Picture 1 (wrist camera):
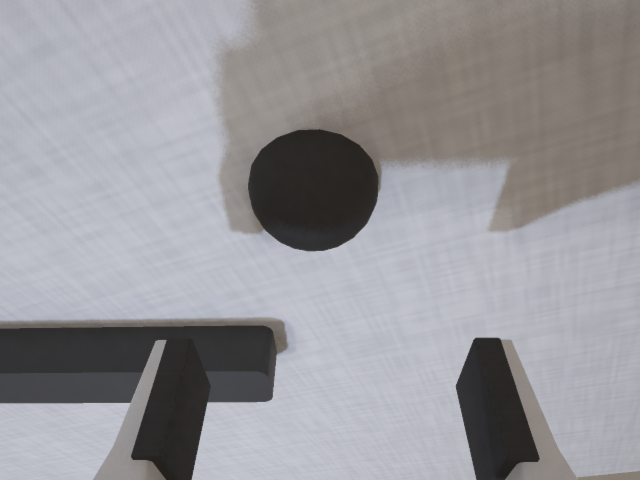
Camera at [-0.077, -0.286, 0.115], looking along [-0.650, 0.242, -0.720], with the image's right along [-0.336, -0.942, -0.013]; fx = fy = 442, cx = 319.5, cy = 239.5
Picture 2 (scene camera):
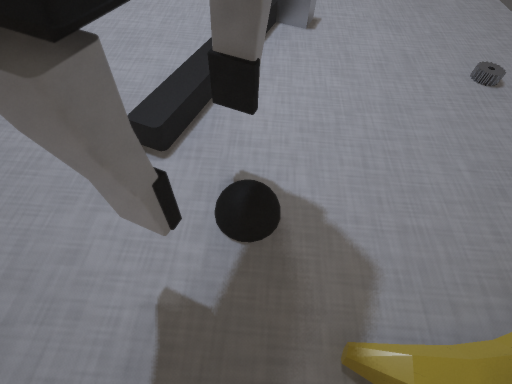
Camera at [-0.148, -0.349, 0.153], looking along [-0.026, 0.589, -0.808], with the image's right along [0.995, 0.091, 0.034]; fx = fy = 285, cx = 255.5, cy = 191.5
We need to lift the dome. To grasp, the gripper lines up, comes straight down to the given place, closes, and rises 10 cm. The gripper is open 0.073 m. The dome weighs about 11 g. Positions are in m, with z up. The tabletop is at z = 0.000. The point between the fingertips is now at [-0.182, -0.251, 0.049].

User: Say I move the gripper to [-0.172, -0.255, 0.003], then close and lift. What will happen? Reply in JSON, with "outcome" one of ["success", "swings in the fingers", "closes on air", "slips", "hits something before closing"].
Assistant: {"outcome": "success"}

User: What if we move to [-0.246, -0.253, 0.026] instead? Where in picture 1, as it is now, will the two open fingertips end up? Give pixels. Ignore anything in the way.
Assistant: [298, 389] and [476, 389]
